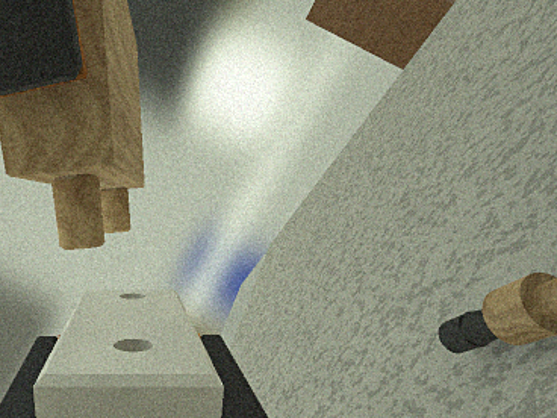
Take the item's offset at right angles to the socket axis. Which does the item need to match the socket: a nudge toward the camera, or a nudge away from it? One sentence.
It needs a nudge away from the camera.
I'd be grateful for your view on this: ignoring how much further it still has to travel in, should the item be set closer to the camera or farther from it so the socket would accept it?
farther
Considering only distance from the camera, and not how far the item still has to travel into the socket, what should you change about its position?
Move it farther from the camera
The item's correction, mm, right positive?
7 mm
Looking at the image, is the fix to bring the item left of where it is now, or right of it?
The fix is to bring it right.
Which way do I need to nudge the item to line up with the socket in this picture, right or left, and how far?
Right, 7 mm
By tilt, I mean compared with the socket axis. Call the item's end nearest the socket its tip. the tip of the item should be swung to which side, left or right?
left
